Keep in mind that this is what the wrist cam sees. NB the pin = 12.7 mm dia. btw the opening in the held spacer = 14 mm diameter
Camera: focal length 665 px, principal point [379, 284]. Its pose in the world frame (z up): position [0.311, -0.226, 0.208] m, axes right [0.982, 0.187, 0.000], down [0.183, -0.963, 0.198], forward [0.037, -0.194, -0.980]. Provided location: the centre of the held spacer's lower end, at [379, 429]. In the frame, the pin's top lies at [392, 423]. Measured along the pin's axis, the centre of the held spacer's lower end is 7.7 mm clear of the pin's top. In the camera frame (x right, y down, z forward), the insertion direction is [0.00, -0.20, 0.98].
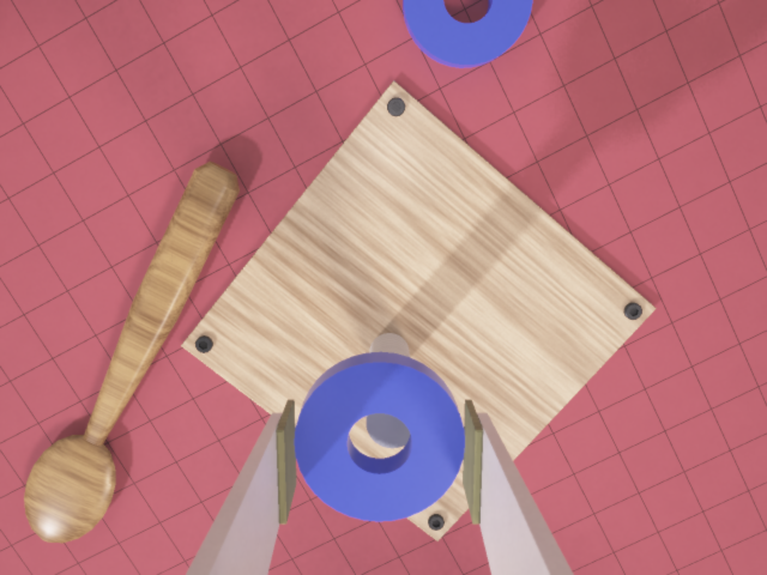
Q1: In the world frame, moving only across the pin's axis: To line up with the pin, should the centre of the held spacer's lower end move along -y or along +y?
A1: -y
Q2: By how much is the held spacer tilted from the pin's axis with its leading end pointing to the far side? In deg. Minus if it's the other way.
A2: 0
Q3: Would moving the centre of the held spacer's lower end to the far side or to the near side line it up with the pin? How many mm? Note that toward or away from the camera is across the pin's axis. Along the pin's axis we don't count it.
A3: far side, 2 mm
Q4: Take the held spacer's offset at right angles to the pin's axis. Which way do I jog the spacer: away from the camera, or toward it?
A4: away
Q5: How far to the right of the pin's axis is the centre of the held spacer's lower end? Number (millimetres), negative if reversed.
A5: -3
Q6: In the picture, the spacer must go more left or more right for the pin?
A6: More right
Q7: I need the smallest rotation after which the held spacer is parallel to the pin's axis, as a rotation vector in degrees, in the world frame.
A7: [0, 0, 0]
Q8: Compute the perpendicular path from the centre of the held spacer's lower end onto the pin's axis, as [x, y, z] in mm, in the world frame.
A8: [3.4, -1.3, 0.0]
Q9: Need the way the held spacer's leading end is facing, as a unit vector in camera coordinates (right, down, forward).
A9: [0.00, -0.20, 0.98]
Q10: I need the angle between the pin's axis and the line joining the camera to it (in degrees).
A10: 23 degrees
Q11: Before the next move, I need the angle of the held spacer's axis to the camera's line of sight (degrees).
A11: 24 degrees
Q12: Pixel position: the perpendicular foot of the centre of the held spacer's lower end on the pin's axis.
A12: [393, 437]
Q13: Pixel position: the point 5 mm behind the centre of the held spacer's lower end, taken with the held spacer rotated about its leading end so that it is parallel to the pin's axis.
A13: [379, 438]
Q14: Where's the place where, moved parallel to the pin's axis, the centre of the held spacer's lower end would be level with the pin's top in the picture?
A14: [379, 416]
